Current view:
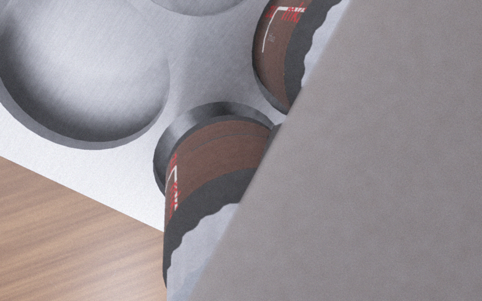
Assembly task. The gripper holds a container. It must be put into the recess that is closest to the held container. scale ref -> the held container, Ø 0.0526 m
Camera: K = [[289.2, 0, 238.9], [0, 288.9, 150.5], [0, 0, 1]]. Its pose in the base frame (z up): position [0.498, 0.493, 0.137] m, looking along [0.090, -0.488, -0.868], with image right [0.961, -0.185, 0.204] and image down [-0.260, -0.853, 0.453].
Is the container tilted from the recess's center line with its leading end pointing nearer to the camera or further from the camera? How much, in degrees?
0°
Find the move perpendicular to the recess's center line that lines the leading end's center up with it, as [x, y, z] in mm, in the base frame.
[-1.9, 1.1, 0.0]
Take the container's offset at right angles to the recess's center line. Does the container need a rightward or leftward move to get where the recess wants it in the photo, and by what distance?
Leftward, 2 mm
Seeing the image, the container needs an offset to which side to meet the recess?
The left
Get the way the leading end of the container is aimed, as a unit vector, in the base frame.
[0.00, 0.00, -1.00]
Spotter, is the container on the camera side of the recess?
No
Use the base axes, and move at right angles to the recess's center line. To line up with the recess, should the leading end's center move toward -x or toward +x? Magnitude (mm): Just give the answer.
2 mm -x
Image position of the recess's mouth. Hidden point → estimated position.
(221, 165)
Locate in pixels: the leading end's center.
(227, 169)
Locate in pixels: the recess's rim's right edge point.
(283, 145)
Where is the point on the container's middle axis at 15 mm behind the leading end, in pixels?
(233, 188)
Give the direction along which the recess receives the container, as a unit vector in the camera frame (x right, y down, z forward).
[-0.20, -0.45, 0.87]
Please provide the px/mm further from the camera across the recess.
1.9
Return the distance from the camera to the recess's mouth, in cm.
13.1 cm
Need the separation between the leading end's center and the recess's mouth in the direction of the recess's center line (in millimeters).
3
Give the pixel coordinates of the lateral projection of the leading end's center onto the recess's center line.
(222, 168)
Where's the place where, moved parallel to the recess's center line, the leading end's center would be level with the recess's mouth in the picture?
(226, 166)
